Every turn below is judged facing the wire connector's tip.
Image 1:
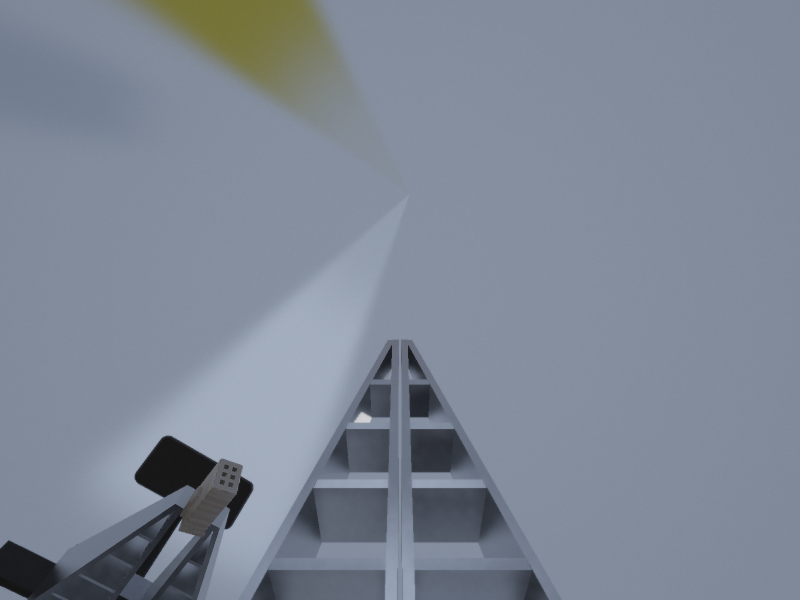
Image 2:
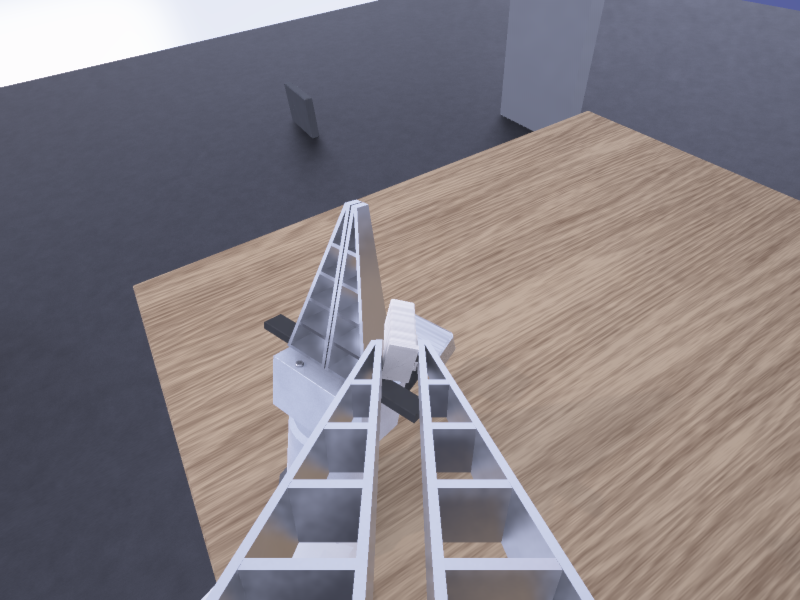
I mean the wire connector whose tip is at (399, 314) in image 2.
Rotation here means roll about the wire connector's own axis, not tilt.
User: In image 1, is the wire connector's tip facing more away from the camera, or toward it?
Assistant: Toward
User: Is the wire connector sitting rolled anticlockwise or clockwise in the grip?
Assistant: Anticlockwise
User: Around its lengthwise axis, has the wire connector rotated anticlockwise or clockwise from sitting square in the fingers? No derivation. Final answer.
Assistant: Anticlockwise
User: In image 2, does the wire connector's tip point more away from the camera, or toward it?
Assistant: Away
